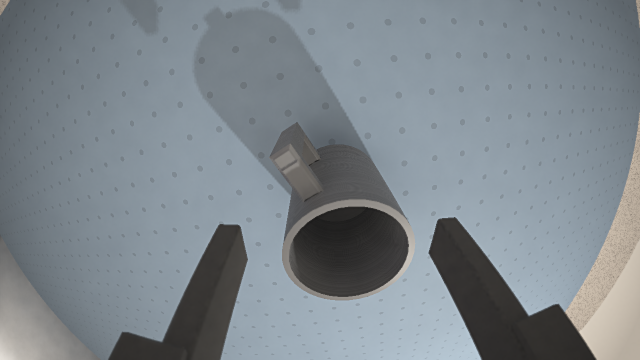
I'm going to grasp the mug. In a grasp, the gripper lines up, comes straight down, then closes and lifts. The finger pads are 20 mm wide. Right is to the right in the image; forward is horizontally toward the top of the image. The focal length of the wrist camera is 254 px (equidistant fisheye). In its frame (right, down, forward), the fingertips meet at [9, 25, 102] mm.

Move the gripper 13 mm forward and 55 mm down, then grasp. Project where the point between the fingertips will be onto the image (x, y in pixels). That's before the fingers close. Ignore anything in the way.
[333, 163]

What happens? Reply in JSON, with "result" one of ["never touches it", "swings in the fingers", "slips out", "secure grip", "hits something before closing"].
{"result": "secure grip"}

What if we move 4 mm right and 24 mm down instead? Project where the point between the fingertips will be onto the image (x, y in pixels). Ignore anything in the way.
[344, 210]

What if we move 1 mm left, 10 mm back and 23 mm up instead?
[342, 300]

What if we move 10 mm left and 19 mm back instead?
[316, 273]

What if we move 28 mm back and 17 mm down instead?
[336, 261]

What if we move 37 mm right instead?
[425, 236]

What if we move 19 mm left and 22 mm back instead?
[298, 278]

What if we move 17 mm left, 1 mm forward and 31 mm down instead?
[301, 201]

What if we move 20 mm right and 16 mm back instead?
[382, 265]
